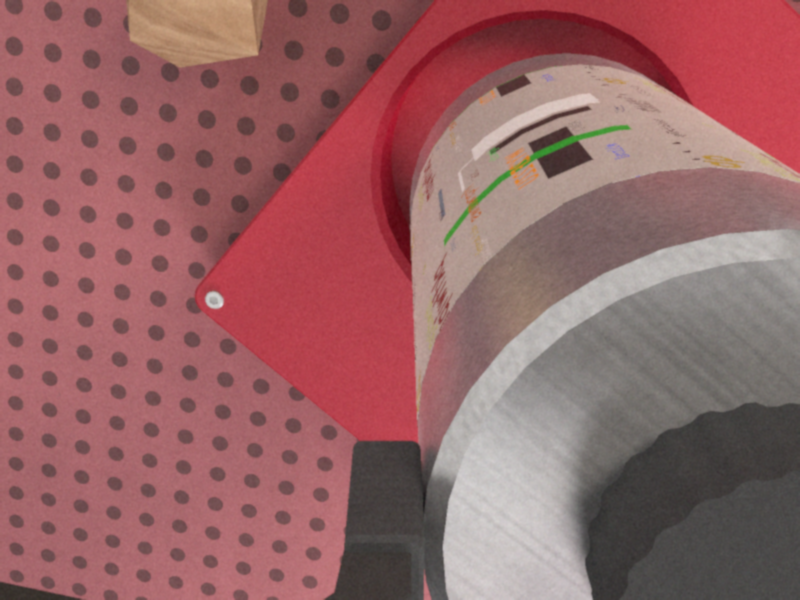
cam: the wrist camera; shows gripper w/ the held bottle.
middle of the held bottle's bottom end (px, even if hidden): (556, 201)
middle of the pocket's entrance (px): (534, 183)
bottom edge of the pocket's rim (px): (527, 329)
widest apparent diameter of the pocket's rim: 319 px
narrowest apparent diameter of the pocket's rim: 308 px
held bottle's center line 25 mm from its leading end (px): (575, 235)
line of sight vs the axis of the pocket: 14°
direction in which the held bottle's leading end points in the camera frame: [0.00, -0.36, 0.93]
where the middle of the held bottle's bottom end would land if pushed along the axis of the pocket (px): (555, 184)
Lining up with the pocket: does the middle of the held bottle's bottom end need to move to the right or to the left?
left
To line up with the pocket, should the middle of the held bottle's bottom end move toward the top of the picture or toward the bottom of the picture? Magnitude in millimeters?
up, 0.2 mm
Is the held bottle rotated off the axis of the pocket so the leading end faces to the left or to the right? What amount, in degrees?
left, 8°
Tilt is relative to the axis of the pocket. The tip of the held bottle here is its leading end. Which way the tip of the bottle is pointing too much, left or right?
It points too much to the left.
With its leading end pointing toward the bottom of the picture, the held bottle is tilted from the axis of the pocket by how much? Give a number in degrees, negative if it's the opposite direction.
0
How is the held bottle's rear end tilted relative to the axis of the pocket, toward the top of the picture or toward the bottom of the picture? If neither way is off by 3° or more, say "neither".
neither
